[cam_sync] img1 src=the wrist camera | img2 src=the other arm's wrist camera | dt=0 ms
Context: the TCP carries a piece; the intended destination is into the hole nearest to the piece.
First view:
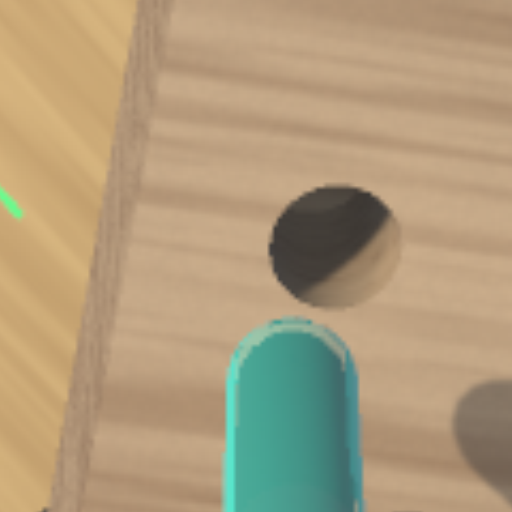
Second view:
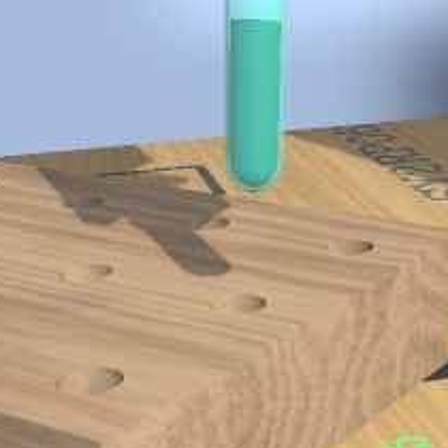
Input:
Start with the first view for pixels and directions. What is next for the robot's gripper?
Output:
Swing the piece's tail end 5 deg right and 2 deg toward the camera, pivoting on its leading end. Move the piece 4.7 mm right and 1.4 mm away from the camera. Then slide it straight in.
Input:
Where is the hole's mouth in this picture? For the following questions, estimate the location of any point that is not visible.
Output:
(335, 247)
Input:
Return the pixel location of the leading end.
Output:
(291, 353)
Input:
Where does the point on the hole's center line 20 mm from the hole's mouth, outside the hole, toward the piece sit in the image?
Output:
(363, 359)
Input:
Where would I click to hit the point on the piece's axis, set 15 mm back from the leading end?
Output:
(293, 460)
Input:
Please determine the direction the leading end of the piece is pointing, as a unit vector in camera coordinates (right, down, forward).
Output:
[-0.01, -0.52, 0.86]
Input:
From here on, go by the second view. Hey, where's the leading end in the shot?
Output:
(253, 191)
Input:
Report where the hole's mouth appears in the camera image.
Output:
(237, 304)
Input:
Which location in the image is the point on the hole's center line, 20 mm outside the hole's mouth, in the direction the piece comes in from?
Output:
(226, 185)
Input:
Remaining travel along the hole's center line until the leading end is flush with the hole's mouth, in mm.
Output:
19.5 mm
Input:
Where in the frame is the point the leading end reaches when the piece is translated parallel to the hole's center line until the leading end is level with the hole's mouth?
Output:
(262, 308)
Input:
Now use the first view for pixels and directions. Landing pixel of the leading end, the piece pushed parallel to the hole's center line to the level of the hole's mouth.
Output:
(270, 245)
